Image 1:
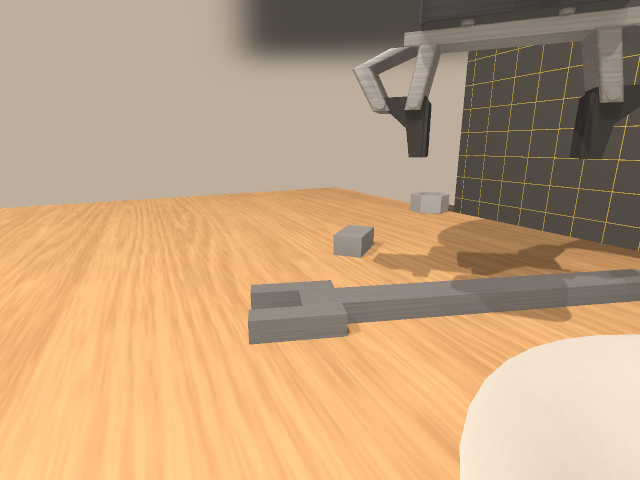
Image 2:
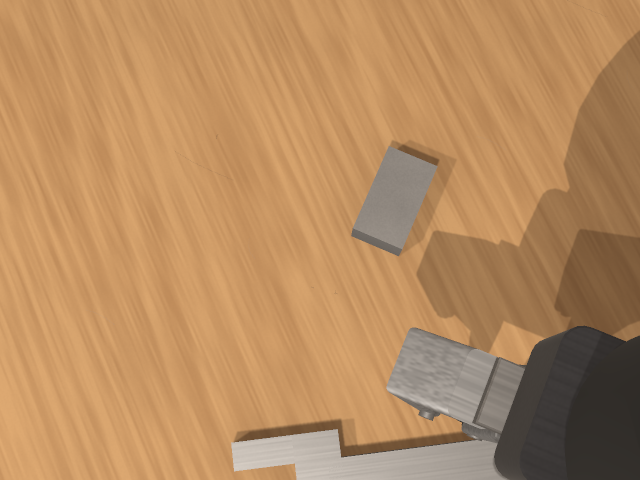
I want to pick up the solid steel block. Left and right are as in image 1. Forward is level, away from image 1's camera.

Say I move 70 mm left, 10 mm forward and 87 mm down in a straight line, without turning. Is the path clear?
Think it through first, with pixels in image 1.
Path of the gripper's tip: (495, 157) to (339, 320)
Height above the table: 72 mm to -15 mm
After 80 mm, a finger hits the wrench at (442, 292).
Answer: No
